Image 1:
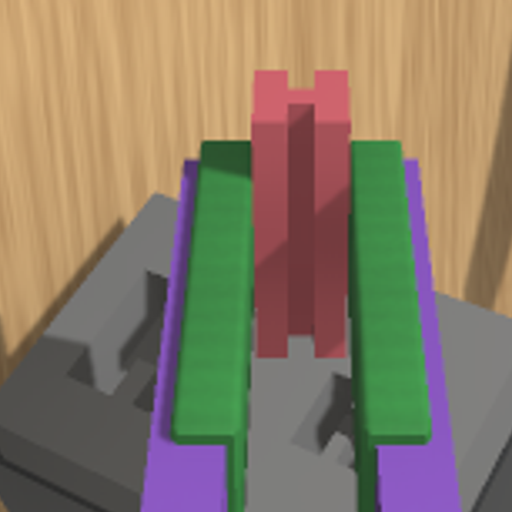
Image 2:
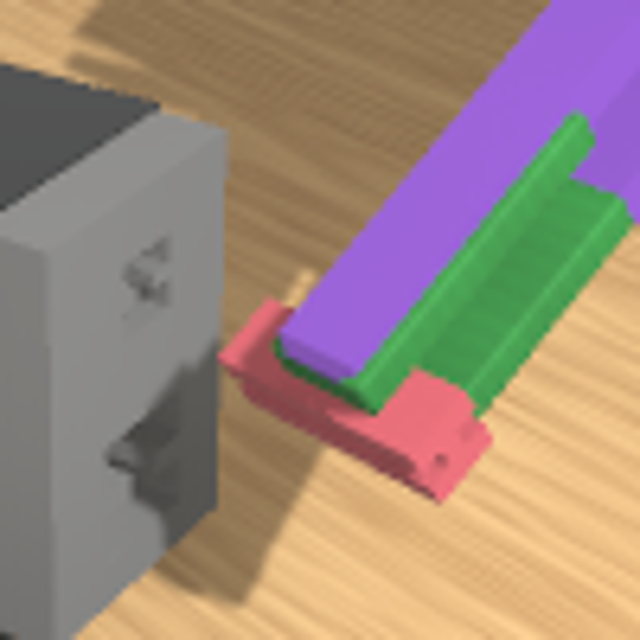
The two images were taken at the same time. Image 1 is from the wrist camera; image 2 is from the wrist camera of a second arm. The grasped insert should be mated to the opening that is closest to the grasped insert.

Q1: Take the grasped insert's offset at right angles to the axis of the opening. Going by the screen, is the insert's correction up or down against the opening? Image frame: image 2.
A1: The correction is up on the screen.
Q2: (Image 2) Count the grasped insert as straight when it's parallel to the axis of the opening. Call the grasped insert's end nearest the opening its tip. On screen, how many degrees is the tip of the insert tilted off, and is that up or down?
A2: 7°, up
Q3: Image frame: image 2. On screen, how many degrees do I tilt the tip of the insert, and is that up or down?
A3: 7°, down
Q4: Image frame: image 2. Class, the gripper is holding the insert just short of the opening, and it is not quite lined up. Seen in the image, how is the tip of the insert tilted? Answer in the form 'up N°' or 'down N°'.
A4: up 7°
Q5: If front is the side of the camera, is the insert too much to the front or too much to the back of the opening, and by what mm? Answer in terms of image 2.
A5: Too much to the back, 1.4 mm.
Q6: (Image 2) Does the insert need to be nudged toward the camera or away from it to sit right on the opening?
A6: Toward it
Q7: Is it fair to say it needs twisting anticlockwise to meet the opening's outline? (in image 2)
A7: No
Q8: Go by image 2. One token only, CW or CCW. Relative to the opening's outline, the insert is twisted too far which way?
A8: CCW
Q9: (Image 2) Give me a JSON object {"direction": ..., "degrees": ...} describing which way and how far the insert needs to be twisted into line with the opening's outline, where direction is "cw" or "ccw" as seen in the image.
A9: {"direction": "cw", "degrees": 32}
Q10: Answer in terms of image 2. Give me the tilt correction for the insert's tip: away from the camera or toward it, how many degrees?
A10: Toward the camera, 15°
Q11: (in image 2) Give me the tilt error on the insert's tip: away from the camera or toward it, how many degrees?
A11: Away from the camera, 15°
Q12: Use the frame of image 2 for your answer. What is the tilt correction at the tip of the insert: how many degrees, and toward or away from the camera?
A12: 15° toward the camera
